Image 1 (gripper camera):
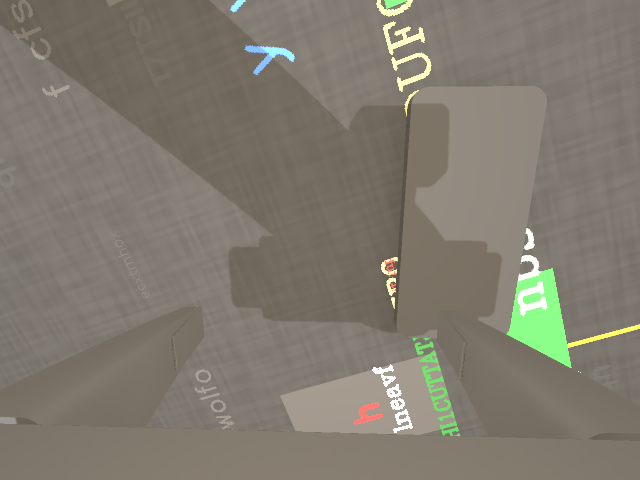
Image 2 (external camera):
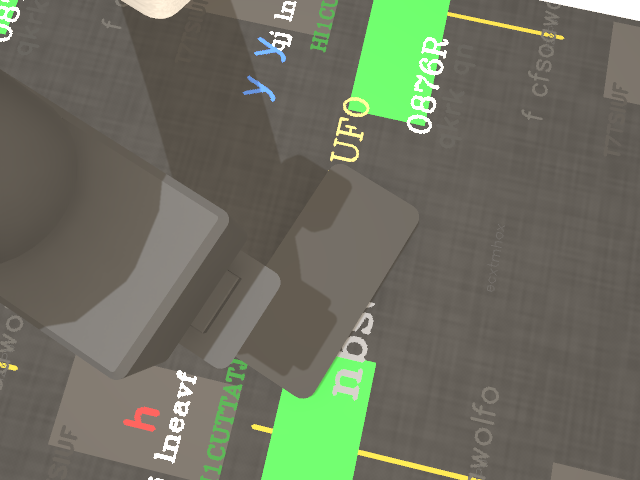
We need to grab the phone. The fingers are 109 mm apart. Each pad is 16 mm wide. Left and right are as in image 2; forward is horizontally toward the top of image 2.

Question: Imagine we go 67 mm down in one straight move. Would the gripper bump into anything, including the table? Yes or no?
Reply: Yes
